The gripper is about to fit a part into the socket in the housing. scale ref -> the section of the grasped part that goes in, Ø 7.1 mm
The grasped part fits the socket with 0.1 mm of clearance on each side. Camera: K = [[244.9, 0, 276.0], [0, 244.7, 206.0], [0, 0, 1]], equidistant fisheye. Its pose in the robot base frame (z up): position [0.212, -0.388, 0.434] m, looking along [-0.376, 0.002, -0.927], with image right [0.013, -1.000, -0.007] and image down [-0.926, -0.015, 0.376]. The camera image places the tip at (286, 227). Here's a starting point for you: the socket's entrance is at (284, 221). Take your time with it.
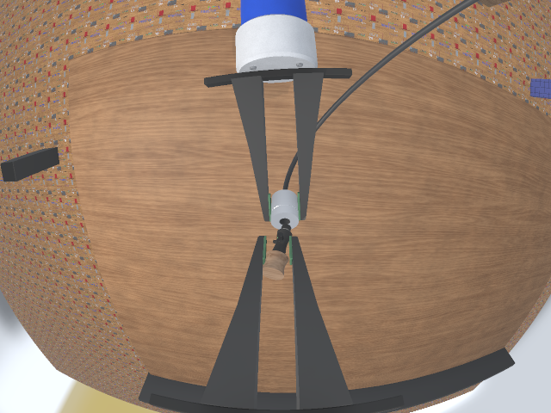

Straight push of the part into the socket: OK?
No. Tilt the part's rear end 14.0 degrees right, pivoting on its tip. Move the part 1 mm left and 1 mm to the far side. Then slide it straight in.
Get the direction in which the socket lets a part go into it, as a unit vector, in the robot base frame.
[0.43, 0.00, -0.90]
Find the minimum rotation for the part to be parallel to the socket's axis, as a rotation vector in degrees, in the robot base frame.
[13, -1, 6]
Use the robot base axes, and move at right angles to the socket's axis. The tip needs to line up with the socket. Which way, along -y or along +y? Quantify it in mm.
+y, 1 mm
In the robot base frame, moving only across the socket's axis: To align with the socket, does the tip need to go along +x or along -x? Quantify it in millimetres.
-x, 1 mm
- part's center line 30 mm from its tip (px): (275, 261)
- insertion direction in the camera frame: [0.01, -0.74, 0.67]
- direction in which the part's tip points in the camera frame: [0.26, -0.70, 0.67]
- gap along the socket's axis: 6 mm
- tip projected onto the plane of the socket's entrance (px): (286, 221)
